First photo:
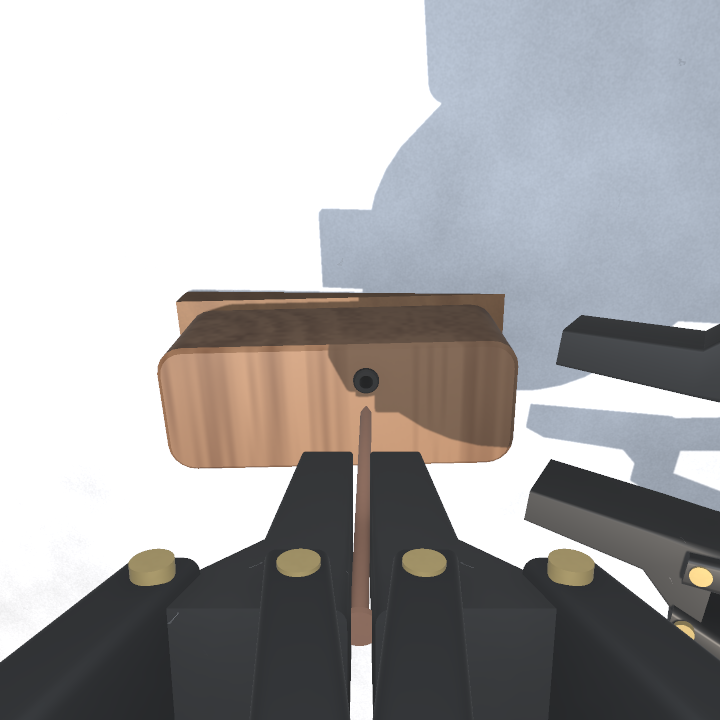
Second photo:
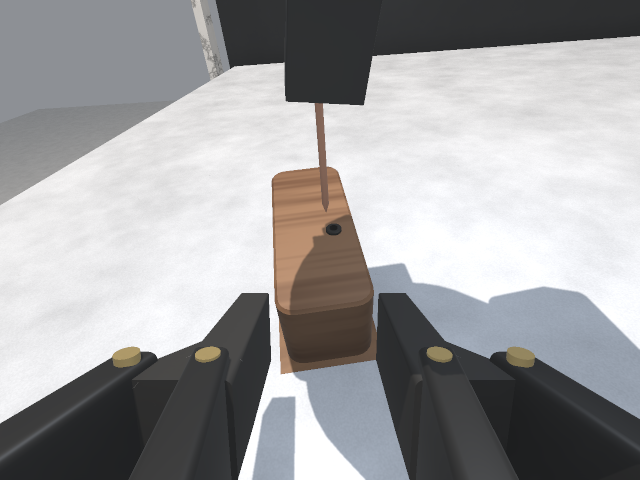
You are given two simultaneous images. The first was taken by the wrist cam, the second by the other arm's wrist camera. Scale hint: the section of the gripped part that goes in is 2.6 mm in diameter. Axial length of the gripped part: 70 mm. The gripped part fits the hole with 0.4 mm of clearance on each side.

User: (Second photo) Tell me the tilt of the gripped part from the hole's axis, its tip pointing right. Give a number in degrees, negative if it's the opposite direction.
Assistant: -0.3
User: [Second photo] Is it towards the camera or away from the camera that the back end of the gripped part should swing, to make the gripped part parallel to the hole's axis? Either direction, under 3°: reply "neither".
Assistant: neither
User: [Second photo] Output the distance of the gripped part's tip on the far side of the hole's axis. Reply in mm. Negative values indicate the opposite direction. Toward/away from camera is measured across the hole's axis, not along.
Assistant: 0
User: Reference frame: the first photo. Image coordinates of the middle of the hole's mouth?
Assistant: x=366, y=382
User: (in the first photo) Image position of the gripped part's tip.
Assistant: x=366, y=406
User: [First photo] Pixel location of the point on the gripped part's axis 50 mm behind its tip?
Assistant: x=362, y=537
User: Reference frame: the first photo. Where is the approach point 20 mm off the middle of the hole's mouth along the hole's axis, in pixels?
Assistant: x=366, y=418
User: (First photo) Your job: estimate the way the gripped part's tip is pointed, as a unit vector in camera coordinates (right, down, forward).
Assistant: [0.02, -0.35, 0.94]
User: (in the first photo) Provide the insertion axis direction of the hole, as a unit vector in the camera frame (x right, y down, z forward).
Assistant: [0.00, -0.36, 0.93]
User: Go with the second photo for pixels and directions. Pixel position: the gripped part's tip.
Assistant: x=326, y=211
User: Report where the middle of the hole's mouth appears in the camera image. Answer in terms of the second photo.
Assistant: x=333, y=227
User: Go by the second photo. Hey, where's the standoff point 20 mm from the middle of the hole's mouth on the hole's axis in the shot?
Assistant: x=331, y=186
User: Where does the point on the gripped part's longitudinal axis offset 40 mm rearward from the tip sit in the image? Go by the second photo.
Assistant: x=319, y=110
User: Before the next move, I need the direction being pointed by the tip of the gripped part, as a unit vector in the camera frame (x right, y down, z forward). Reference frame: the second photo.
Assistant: [0.06, 0.75, 0.66]
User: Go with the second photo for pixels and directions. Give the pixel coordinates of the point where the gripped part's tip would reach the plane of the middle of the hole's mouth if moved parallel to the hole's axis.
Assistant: x=327, y=228
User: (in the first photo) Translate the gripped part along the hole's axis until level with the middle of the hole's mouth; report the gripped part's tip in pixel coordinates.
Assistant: x=365, y=391
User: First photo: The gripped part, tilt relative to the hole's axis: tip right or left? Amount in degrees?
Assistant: Right, 1.2°
